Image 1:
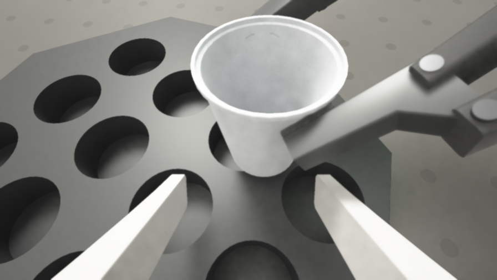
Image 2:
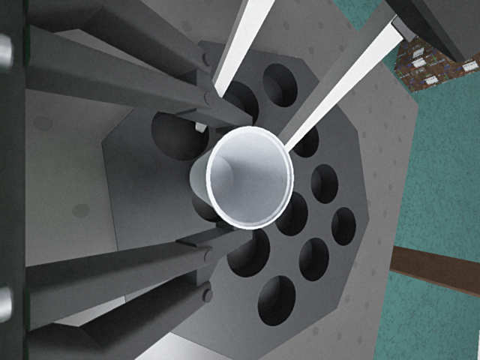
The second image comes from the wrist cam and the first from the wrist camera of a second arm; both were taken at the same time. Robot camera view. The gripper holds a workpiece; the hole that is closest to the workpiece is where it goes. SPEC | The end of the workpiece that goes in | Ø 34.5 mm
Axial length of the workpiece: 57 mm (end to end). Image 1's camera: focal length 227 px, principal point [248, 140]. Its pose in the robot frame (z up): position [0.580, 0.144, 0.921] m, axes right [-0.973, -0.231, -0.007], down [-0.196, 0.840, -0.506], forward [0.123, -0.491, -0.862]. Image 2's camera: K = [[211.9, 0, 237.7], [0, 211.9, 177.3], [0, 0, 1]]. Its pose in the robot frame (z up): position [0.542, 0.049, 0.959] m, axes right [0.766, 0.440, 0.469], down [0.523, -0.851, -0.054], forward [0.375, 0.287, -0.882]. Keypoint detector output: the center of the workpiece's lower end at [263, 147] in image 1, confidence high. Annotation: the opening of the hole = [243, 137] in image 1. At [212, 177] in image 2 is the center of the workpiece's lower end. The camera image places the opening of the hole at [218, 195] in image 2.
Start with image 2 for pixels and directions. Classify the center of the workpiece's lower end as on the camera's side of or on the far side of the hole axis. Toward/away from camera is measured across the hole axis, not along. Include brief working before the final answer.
Image 2: tip at [212, 177], hole at [218, 195]
Image 1: tip at [263, 147], hole at [243, 137]
Let g be the gap along the axis, d the offset away from image 2's camera, and s the offset downward in image 2
s ≈ -13.3 mm
In image 2 it looks -4.4 mm out along the axis: 0.38 g + 0.92 d + 0.1 s = -4.4
In image 1 it looks -5.4 mm out along the axis: 0.51 g - 0.24 d + 0.82 s = -5.4
Solving: g = 7.7 mm, d = -6.5 mm
So: camera's side
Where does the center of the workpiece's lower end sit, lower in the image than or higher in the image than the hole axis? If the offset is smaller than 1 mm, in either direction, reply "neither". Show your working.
Tip at [212, 177], hole at [218, 195]
Gap along the axis ≈ 7.7 mm
Pushed straight in, it lands at [209, 178]
Its miss has a component of 17.4 px up in the image
Scale that way ≈ 1.3 px/mm
Offset = 17.4 / 1.3 = 13.4 mm
So: higher
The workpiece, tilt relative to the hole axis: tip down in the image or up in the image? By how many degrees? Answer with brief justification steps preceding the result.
Tip at [212, 177]
50 mm back along its center line: [248, 177]
If it were straight, that would be at [247, 172]
The difference has a component of 5.2 px down in the image
At about 1.91 px/mm, that's 5.2 / 1.91 = 2.7 mm
Its rear end leans asin(2.7 / 50) = 3° that way, so its tip points up in the image
So: 3° up
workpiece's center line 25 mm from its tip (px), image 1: [264, 117]
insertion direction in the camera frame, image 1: [0.01, 0.51, 0.86]
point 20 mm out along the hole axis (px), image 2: [229, 195]
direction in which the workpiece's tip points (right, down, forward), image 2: [-0.47, 0.00, 0.88]
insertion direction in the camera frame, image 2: [-0.47, 0.05, 0.88]
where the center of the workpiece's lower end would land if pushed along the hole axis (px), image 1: [262, 153]
